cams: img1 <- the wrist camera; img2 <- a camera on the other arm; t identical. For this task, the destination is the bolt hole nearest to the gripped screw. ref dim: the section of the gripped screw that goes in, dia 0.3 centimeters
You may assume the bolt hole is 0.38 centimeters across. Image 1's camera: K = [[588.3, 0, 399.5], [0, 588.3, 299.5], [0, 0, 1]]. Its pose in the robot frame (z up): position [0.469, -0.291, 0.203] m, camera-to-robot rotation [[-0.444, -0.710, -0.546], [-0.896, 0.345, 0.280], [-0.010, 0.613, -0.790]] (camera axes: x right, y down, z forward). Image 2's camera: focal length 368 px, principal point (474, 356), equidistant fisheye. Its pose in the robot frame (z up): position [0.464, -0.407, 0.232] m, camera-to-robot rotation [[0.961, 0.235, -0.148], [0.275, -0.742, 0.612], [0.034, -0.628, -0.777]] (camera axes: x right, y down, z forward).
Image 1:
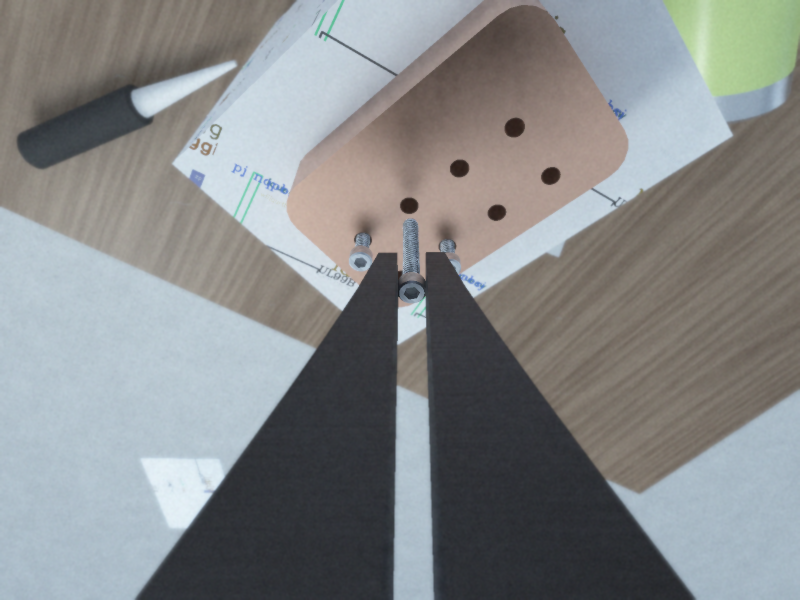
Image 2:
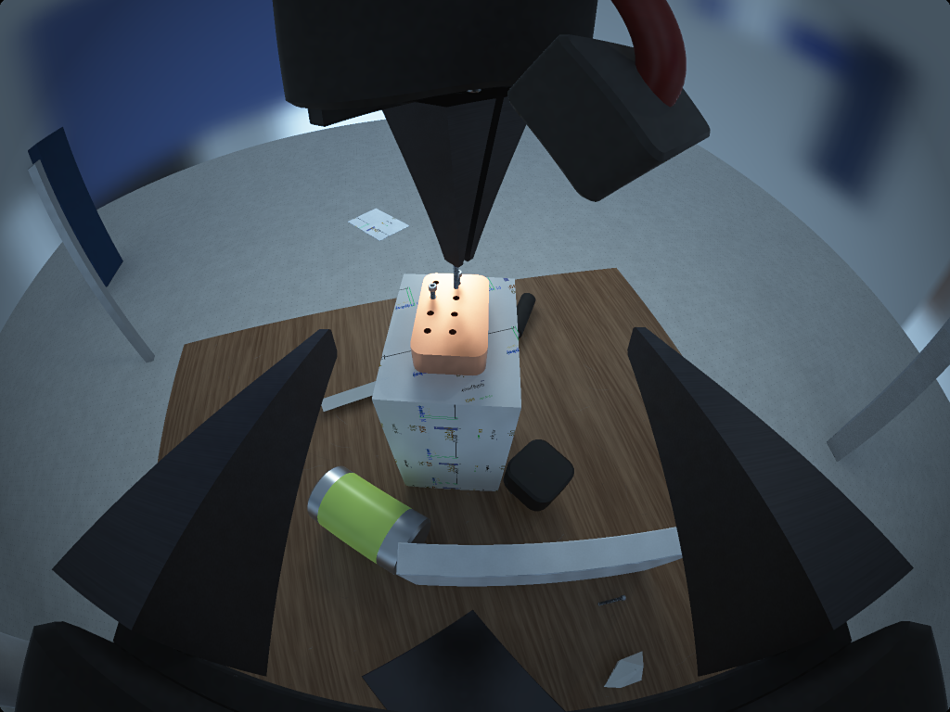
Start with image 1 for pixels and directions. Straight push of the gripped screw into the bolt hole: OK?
Yes. It's lined up and straight, so push it straight in.
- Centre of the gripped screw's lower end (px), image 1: (410, 224)
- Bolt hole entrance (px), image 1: (409, 205)
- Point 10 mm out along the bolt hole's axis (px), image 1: (409, 231)
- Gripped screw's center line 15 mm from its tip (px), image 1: (411, 269)
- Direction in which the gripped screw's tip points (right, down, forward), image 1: [0.00, -0.61, 0.79]
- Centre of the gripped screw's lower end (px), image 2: (456, 287)
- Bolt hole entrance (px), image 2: (456, 298)
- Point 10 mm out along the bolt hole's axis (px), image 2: (456, 284)
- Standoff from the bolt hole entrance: 8 mm
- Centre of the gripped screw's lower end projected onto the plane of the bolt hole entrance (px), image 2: (456, 298)
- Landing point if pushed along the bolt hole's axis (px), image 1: (410, 204)

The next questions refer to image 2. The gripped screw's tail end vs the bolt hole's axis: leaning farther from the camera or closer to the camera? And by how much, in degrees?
0°
